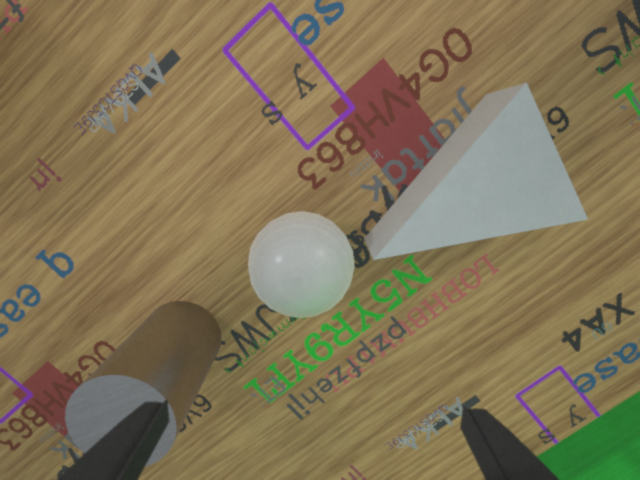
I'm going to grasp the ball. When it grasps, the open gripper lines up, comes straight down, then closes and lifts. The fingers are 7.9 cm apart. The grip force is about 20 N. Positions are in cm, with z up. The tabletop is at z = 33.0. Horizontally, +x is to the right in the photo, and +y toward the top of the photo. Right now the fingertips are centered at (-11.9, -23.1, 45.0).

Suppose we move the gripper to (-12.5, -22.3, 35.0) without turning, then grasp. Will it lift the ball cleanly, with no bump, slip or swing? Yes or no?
Yes

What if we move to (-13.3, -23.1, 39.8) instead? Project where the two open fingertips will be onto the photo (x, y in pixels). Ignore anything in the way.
(184, 322) and (380, 326)

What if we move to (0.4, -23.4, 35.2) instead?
(480, 287) and (631, 290)

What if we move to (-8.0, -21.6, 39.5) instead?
(318, 284) and (515, 288)

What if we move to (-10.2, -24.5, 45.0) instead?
(235, 453) and (518, 459)

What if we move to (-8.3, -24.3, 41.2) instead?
(309, 367) and (520, 372)

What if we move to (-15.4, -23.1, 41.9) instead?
(103, 350) and (330, 355)

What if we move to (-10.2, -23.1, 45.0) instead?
(233, 410) and (525, 417)
